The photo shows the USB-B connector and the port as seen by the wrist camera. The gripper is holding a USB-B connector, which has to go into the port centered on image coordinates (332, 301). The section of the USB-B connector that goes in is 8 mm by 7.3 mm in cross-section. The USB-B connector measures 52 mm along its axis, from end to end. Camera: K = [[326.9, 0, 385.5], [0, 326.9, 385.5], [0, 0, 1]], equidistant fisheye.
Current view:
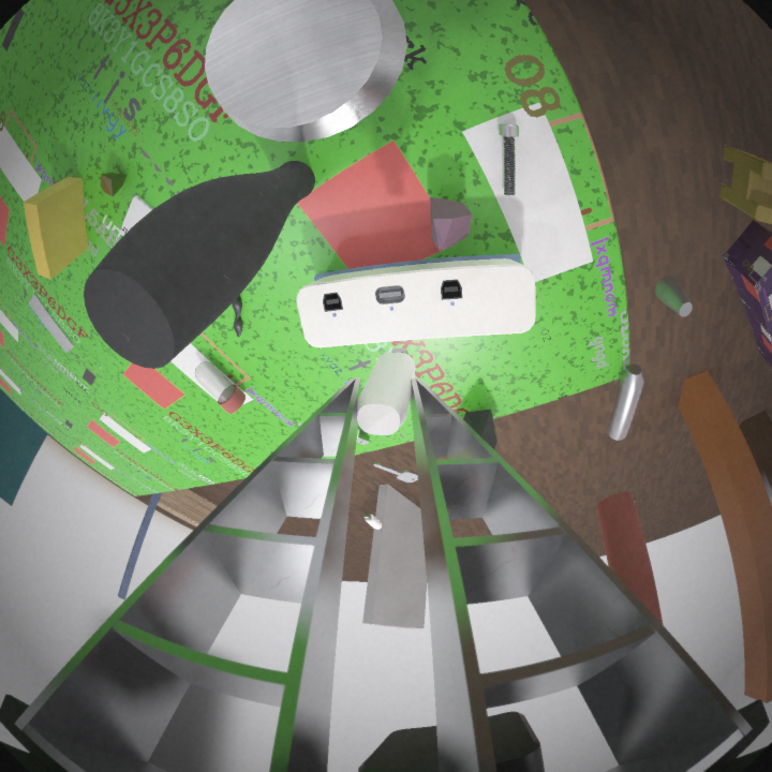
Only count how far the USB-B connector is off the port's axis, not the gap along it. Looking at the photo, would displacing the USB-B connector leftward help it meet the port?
Yes
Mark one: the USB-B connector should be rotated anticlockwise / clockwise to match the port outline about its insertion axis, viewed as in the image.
anticlockwise
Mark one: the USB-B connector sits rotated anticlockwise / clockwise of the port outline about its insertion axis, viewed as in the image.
clockwise
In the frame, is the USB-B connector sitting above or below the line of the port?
Below
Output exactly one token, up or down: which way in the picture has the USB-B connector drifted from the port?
down
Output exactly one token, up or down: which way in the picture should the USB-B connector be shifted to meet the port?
up
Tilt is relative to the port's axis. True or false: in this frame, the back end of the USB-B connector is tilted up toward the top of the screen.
True
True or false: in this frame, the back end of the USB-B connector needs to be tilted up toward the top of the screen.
False
